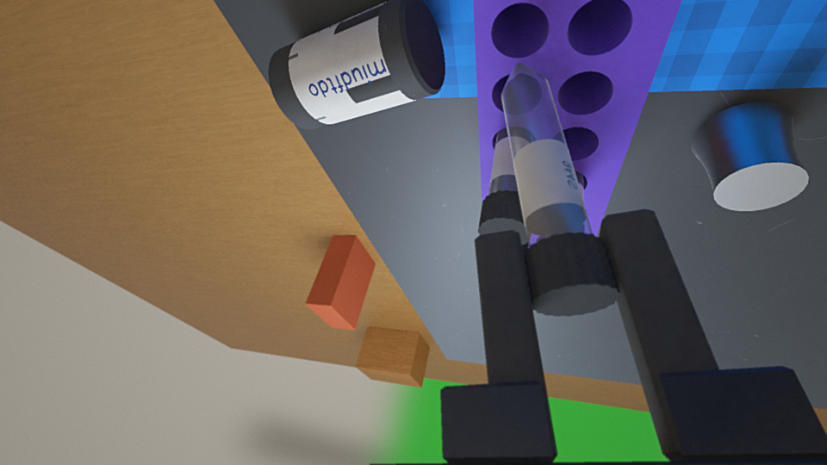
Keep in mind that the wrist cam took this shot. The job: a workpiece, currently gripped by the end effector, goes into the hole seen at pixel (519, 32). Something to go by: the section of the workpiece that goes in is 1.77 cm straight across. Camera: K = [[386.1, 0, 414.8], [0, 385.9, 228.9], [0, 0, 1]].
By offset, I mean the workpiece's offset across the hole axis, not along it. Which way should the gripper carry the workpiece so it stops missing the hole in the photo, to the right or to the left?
It should carry it to the left.
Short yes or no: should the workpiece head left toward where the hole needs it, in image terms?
Yes
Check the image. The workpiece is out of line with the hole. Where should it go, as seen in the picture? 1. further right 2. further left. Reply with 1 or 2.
2
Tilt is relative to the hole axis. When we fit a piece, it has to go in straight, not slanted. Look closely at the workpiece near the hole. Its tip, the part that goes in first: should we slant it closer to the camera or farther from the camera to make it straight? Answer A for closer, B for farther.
B
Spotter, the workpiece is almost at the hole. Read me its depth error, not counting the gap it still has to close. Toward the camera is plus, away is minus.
-12.0 mm
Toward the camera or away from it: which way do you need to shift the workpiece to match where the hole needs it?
Toward
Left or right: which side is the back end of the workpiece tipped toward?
Right
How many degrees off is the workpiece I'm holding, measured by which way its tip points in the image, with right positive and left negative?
-12°
